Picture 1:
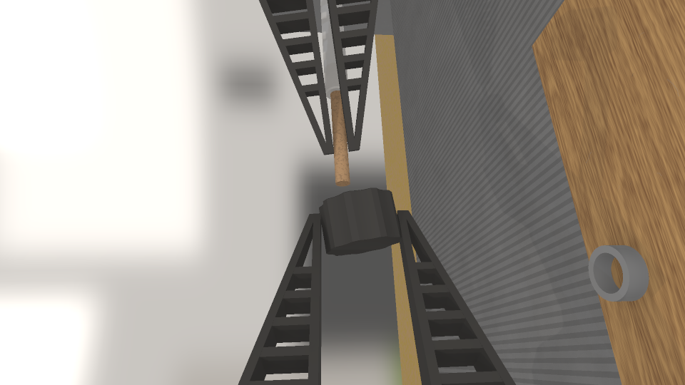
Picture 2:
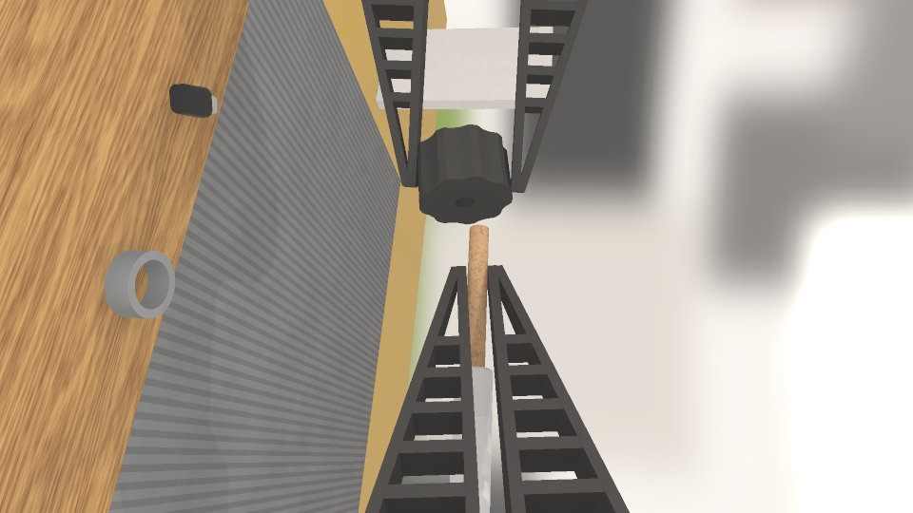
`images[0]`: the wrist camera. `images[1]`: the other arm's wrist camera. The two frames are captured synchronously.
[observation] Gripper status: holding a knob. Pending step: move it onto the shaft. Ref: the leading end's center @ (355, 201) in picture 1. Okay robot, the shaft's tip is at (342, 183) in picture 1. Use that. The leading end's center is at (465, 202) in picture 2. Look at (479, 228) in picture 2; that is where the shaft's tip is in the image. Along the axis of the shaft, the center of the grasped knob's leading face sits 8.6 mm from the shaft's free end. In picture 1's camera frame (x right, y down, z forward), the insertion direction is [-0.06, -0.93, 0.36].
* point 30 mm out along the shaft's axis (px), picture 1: (347, 253)
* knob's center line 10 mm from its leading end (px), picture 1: (360, 224)
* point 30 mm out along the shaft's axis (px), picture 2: (482, 149)
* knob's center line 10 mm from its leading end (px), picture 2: (463, 176)
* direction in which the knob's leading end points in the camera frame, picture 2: [0.06, 0.91, -0.42]
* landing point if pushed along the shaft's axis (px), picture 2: (464, 226)
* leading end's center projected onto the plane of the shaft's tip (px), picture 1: (354, 181)

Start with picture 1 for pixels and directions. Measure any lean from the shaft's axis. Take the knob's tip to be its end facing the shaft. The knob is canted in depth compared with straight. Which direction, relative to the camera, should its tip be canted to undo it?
Away from the camera

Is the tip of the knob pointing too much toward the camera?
Yes

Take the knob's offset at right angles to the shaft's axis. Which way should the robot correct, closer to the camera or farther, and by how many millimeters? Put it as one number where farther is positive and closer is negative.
+1 mm

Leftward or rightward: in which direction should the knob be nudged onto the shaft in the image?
Leftward

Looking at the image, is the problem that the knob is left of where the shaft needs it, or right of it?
It's right of it.

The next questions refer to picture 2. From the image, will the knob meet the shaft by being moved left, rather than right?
No

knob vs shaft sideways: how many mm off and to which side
5 mm, left
